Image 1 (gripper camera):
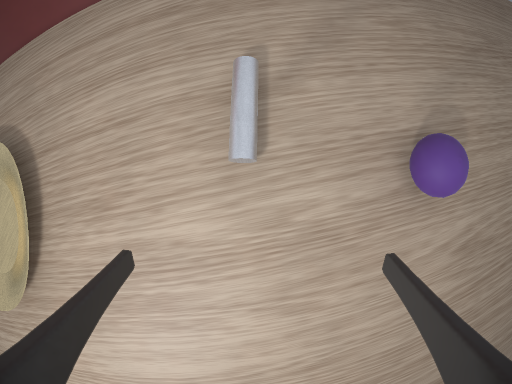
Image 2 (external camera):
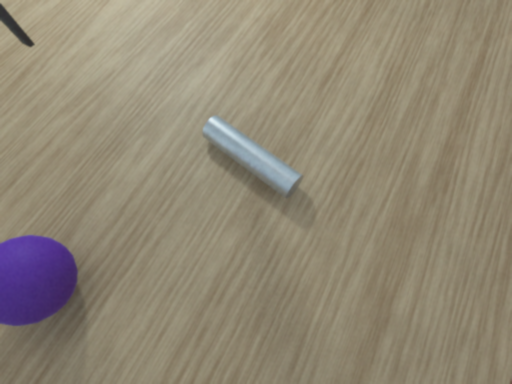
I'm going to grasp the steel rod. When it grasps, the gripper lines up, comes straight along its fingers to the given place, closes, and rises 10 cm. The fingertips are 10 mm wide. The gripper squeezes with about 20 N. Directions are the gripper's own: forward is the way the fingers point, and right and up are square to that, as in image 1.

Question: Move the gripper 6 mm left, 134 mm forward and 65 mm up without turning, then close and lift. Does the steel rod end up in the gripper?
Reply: Yes

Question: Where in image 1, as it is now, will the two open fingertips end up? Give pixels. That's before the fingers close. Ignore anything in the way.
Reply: (192, 106) and (315, 106)

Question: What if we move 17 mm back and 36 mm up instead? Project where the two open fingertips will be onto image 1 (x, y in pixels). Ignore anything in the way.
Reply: (93, 187) and (425, 191)

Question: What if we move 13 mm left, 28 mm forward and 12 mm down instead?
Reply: (138, 248) and (334, 253)
